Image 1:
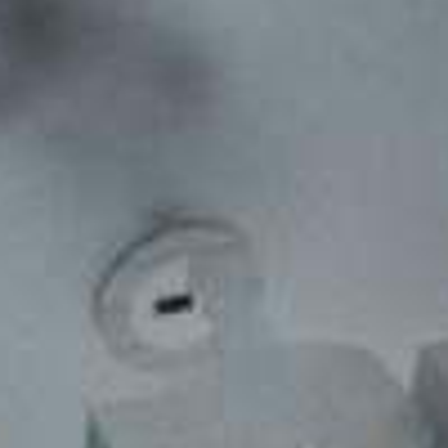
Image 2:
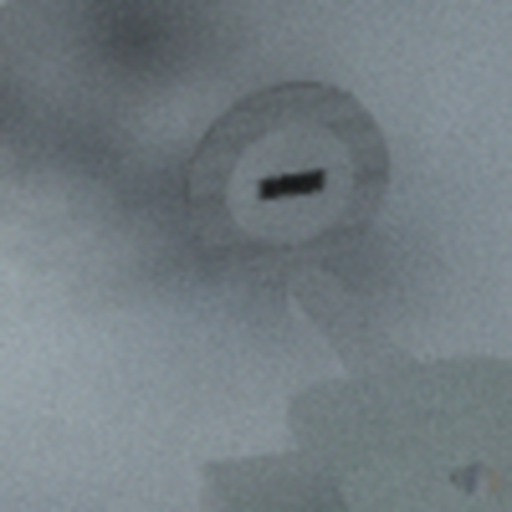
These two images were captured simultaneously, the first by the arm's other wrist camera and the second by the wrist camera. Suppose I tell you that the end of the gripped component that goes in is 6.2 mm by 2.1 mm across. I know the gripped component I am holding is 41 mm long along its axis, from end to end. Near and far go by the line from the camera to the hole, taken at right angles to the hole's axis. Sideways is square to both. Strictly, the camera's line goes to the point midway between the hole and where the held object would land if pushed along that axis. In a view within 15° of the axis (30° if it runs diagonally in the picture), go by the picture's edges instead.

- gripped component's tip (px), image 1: (196, 266)
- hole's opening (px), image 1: (182, 303)
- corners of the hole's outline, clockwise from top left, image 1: (154, 299), (210, 289), (209, 306), (153, 316)
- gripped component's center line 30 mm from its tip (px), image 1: (291, 424)
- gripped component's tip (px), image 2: (307, 278)
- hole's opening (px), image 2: (291, 185)
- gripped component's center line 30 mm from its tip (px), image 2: (439, 449)
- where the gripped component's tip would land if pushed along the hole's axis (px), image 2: (292, 256)
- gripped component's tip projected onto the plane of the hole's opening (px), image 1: (183, 246)

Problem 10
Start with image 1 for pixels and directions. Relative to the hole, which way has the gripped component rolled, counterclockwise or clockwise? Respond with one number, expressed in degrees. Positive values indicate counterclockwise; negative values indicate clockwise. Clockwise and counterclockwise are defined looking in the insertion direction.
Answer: -2.1

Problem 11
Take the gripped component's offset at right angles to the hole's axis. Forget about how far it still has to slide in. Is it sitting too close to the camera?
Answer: Yes

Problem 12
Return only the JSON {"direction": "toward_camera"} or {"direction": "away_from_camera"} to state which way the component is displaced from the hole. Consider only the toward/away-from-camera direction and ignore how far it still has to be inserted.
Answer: {"direction": "toward_camera"}

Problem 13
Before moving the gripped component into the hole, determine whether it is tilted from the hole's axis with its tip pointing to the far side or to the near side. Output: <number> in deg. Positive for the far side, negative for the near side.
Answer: +1.9

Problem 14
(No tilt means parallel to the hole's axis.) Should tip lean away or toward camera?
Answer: toward
